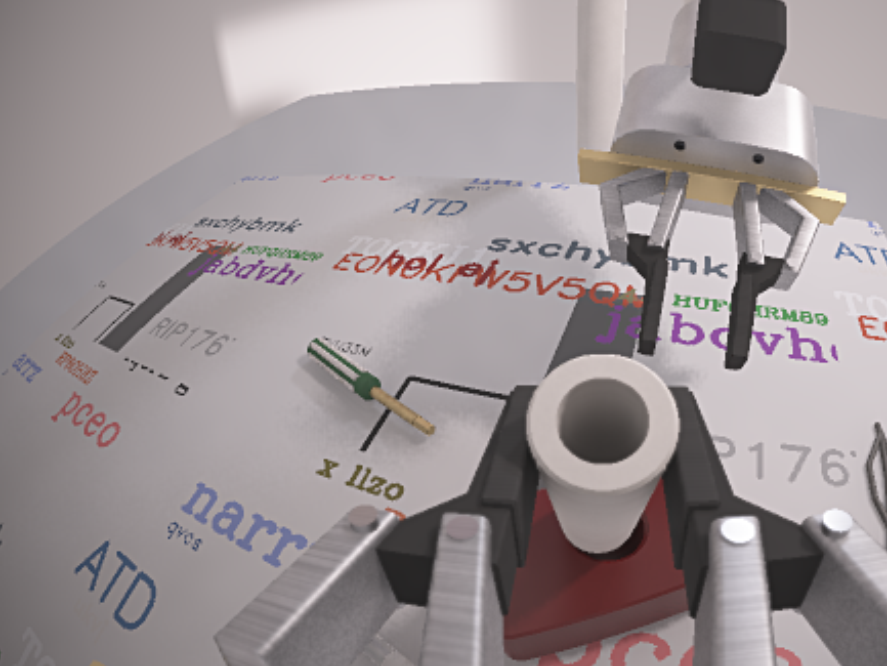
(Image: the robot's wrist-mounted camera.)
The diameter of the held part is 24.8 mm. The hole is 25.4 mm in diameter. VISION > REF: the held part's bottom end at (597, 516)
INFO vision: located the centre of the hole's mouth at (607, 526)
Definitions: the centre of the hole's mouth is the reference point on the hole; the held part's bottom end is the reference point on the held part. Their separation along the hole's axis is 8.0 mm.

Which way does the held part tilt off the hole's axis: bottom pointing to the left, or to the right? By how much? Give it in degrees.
left, 1 degree
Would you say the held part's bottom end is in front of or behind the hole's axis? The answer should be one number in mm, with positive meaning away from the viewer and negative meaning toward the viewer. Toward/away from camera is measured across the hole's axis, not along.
-1
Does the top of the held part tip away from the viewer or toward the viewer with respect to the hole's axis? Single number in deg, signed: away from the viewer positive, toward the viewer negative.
-20
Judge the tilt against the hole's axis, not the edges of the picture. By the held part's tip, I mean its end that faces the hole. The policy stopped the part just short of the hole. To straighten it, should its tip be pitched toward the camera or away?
Its tip should be pitched toward the camera.
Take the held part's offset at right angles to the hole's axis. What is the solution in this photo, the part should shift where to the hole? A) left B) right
B
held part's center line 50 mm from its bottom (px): (599, 481)
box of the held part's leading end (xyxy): [560, 481, 635, 552]
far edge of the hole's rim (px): (608, 495)
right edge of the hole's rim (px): (644, 526)
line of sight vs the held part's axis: 10 degrees
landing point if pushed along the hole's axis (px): (597, 527)
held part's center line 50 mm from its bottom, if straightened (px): (598, 420)
